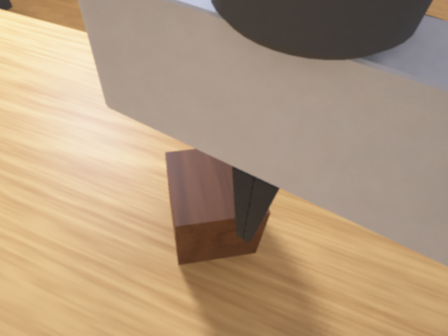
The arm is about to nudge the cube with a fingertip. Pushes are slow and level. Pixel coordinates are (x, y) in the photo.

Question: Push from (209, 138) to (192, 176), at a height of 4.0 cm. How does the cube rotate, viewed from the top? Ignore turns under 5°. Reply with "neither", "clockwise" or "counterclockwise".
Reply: counterclockwise
